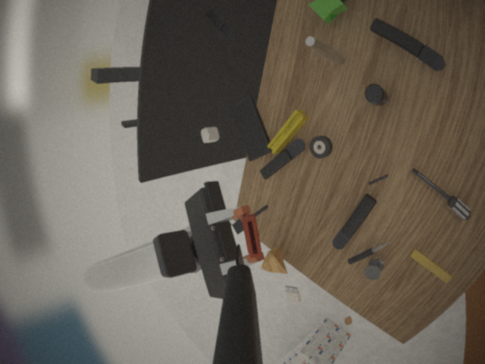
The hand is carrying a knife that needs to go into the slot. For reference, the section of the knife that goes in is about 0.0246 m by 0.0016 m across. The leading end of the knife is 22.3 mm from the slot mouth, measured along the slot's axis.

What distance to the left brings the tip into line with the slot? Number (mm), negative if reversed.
-7.9
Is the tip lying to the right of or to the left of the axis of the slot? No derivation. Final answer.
Left
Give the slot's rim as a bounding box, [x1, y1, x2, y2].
[247, 220, 257, 254]
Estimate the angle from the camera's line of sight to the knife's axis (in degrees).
22
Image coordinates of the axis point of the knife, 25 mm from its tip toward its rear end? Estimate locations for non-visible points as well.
[242, 272]
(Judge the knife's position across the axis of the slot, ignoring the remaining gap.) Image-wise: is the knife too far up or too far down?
Too far down
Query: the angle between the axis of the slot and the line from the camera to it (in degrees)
8
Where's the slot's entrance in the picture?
[252, 237]
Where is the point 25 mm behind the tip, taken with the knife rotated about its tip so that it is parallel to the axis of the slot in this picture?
[241, 265]
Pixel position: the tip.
[242, 256]
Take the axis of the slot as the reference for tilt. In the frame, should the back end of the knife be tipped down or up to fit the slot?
up
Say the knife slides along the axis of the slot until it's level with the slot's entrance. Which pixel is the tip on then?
[242, 250]
